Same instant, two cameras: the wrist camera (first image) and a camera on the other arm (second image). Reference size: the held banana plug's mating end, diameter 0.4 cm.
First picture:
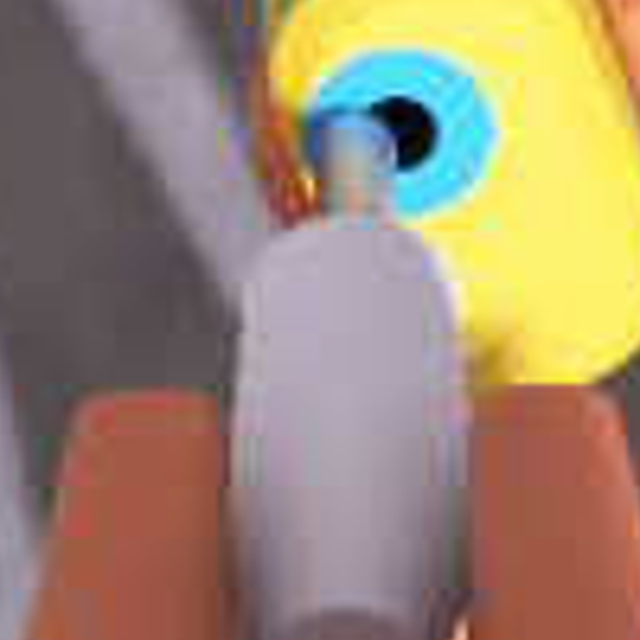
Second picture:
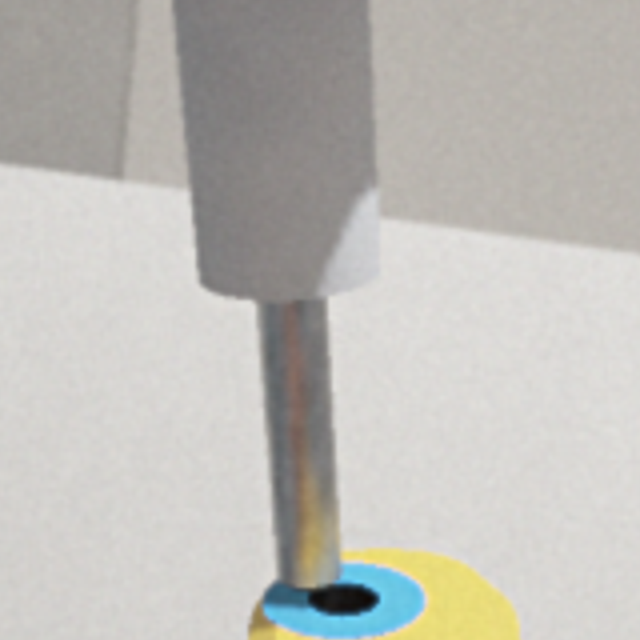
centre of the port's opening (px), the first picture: [397, 134]
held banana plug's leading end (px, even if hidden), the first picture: [356, 144]
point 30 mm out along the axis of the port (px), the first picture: [439, 450]
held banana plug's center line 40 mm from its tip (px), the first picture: [346, 570]
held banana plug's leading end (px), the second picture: [310, 583]
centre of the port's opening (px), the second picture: [343, 600]
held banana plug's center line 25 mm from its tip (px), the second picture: [280, 137]
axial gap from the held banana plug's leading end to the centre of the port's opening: 1 mm
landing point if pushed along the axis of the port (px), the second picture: [310, 594]
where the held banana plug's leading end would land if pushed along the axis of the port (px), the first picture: [355, 137]
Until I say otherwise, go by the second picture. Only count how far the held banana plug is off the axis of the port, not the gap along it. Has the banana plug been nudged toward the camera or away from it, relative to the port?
Away from it
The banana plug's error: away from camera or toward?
Away from the camera.
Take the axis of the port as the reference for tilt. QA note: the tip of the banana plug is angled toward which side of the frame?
Right
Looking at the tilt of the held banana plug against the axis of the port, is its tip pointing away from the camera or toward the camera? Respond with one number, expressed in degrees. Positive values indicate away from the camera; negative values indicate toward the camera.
-3.2
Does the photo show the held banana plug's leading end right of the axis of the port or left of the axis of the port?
left
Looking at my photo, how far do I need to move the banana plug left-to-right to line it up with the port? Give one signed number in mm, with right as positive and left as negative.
+2 mm
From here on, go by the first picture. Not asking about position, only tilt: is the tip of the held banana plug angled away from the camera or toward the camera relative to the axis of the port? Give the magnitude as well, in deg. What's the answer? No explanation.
away, 2.3°
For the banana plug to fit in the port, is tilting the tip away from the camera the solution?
No
